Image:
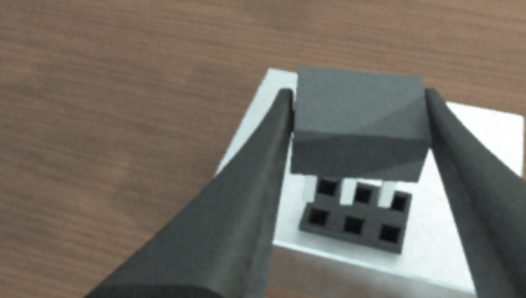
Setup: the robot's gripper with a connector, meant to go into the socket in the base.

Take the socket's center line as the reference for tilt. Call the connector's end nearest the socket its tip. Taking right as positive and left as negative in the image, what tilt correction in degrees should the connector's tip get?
6°

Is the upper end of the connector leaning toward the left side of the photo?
No

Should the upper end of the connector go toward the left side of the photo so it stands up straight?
Yes

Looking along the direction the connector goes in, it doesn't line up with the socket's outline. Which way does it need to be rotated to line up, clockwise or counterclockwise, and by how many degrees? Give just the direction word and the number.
clockwise 14

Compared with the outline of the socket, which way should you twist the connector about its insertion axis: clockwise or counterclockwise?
Twist it clockwise.

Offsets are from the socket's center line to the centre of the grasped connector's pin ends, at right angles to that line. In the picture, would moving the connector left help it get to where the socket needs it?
No

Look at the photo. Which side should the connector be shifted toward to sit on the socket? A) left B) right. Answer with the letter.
B
